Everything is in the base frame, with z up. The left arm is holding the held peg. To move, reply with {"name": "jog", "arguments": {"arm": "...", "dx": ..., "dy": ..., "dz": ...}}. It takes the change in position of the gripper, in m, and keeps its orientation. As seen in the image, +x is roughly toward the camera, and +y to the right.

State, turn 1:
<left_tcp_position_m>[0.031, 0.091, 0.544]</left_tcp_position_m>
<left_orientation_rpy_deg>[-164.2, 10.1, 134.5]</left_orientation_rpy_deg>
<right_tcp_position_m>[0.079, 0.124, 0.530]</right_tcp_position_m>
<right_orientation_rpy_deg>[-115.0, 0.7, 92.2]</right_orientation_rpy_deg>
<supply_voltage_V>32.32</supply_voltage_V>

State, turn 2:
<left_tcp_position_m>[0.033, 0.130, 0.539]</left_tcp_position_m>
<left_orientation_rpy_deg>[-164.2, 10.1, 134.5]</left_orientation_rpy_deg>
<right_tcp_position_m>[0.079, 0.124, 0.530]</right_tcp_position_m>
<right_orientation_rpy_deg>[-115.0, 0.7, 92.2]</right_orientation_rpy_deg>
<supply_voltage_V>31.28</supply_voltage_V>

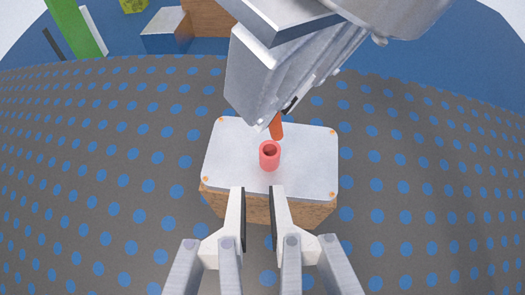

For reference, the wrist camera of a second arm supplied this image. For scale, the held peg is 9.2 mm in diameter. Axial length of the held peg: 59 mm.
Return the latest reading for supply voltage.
31.28 V
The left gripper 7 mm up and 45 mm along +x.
{"name": "jog", "arguments": {"arm": "left", "dx": 0.045, "dy": 0.000, "dz": 0.007}}
